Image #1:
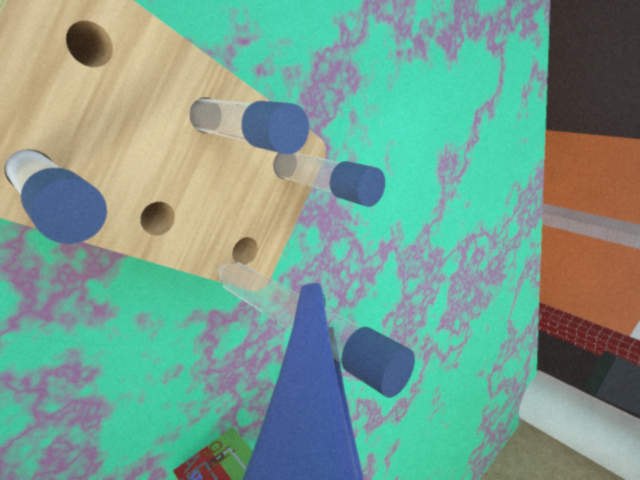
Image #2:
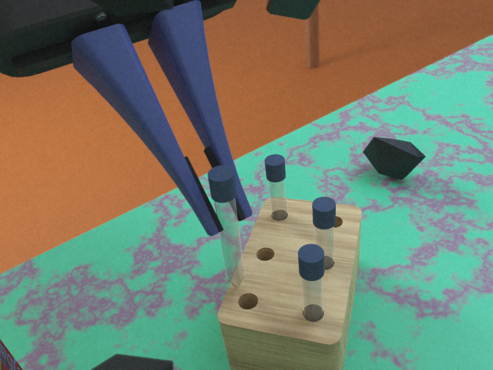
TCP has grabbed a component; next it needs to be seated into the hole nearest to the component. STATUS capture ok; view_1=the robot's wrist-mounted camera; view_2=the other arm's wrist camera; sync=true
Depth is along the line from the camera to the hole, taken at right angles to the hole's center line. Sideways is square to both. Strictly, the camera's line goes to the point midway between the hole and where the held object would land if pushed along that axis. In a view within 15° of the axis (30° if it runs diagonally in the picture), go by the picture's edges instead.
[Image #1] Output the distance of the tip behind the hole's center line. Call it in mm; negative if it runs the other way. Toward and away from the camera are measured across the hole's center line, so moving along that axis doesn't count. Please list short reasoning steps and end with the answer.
Image #1: tip at (220, 268), hole at (245, 251)
Image #2: tip at (236, 286), hole at (248, 301)
Let g be the gap along the axis, d the offset away from image #1's camera, and s the offset downward in image #1
s ≈ 10.2 mm
In image #1 it looks -4.4 mm out along the axis: 0.6 g + 0.8 d - 0.04 s = -4.4
In image #2 it looks 9.2 mm out along the axis: 0.63 g - 0.63 d + 0.45 s = 9.2
Solving: g = 1.3 mm, d = -6.0 mm
So: -6.0
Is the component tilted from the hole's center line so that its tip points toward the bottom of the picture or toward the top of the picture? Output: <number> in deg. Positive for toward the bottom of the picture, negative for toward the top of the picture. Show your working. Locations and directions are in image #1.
Tip at (220, 268)
50 mm back along its center line: (310, 321)
If it were straight, that would be at (305, 327)
The difference has a component of 7.4 px toward the top of the picture
At about 3.6 px/mm, that's 7.4 / 3.6 = 2.1 mm
Its rear end leans asin(2.1 / 50) = 2° that way, so its tip points toward the bottom of the picture
So: 2
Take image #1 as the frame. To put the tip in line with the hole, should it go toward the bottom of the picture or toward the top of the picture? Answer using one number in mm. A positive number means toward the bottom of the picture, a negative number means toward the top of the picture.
-10.2
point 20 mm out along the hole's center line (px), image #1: (275, 268)
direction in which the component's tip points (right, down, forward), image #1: [-0.67, -0.25, 0.70]
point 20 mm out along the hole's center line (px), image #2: (243, 277)
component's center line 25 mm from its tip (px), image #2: (232, 256)
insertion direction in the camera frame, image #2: [0.11, 0.79, 0.60]
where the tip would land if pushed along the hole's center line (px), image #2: (237, 287)
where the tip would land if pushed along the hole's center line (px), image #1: (218, 267)
